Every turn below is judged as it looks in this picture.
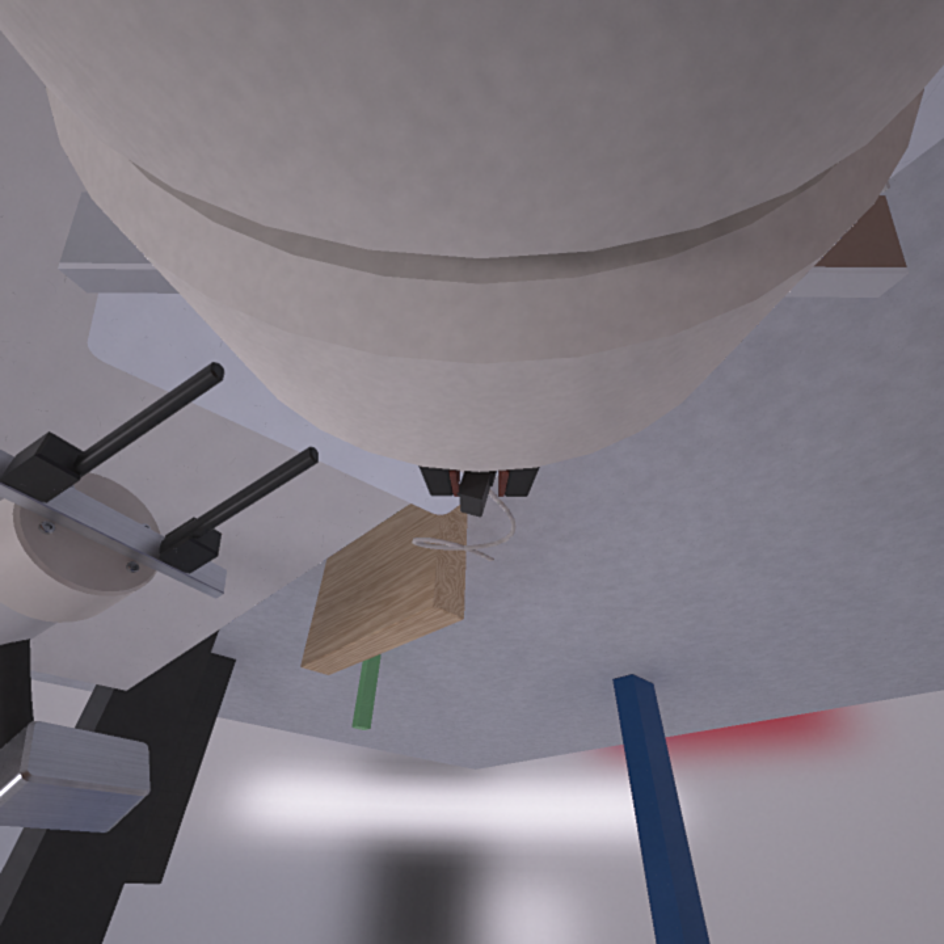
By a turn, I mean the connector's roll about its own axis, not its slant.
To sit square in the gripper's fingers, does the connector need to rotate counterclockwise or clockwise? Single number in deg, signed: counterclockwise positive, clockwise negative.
15

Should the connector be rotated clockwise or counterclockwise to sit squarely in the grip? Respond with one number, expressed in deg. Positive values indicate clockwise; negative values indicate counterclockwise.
-15
